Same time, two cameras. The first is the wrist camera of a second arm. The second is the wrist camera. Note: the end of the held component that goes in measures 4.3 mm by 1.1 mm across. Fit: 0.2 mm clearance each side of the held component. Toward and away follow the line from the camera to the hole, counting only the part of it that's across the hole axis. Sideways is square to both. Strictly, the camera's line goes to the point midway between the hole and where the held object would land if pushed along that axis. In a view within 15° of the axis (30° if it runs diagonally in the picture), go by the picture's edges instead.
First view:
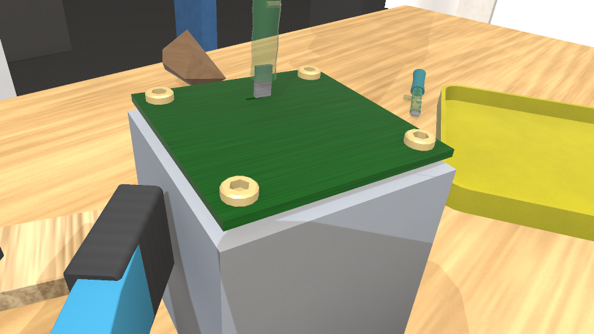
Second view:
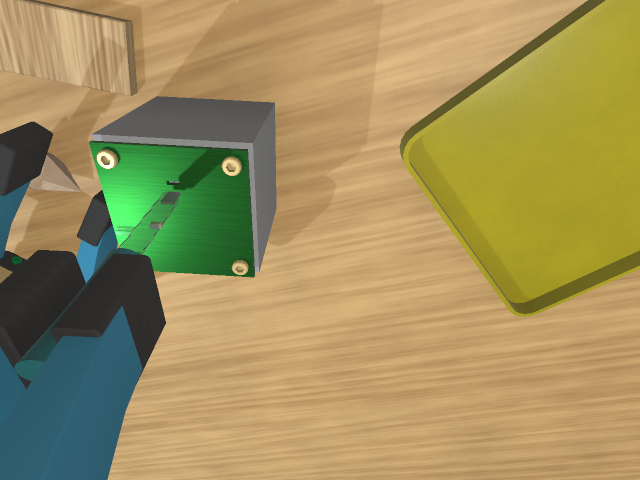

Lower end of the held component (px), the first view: (262, 96)
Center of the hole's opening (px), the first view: (254, 97)
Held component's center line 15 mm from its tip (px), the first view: (265, 35)
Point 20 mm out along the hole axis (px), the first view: (256, 17)
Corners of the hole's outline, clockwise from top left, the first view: (244, 98), (261, 95), (263, 97), (247, 100)
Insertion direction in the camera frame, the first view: [-0.07, 0.84, 0.53]
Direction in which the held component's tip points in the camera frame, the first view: [-0.09, 0.85, 0.52]
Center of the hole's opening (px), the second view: (173, 183)
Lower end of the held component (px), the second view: (174, 193)
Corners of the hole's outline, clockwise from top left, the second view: (166, 181), (179, 181), (179, 185), (167, 184)
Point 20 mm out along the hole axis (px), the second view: (151, 209)
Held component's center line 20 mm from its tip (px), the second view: (153, 220)
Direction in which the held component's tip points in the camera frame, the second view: [0.03, -0.55, 0.84]
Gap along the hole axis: 1.6 mm
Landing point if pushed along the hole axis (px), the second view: (176, 191)
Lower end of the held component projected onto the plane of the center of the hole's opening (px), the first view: (262, 102)
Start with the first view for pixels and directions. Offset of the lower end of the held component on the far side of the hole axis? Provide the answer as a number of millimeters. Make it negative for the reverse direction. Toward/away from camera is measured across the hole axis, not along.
-2.5
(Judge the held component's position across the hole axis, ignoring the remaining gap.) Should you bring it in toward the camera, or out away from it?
Out away from it
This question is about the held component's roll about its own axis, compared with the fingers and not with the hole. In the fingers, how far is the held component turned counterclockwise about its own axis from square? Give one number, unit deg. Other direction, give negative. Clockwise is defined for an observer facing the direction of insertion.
0
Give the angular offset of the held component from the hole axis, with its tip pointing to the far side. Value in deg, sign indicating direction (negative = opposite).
0
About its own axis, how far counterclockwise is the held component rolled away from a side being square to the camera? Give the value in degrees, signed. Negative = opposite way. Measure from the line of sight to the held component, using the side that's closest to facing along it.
+29
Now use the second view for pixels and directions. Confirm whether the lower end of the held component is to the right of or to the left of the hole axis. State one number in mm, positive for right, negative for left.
+2.5
